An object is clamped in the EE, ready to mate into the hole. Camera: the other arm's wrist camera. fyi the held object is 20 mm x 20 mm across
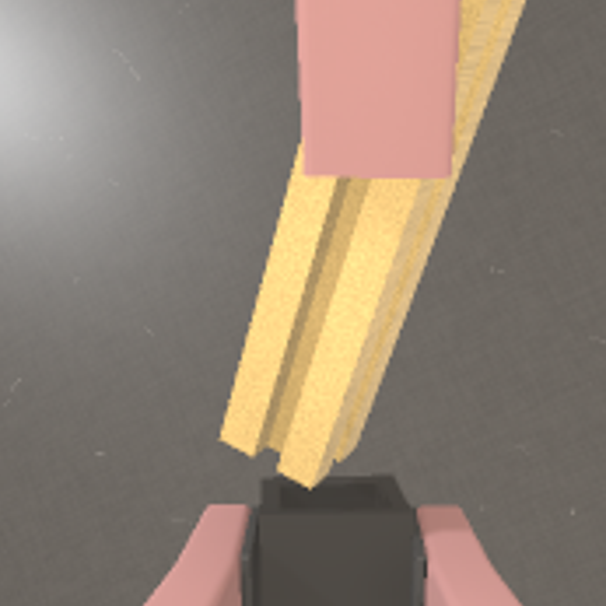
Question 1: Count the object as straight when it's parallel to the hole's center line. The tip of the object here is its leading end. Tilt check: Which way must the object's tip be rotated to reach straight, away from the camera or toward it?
The tip must be rotated 21° toward the camera.
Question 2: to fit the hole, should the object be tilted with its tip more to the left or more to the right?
right
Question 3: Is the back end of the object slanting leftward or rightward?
It slants rightward.
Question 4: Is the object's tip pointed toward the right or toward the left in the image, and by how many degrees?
Toward the left, 17°
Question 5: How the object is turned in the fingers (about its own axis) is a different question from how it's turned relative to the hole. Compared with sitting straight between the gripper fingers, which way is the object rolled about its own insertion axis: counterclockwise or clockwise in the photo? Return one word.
clockwise
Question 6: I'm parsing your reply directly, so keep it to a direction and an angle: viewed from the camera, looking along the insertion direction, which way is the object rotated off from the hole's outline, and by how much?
clockwise 27°
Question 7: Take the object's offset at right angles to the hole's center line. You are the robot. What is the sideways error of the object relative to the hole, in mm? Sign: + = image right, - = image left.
-8 mm
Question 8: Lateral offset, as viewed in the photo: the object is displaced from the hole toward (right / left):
Left
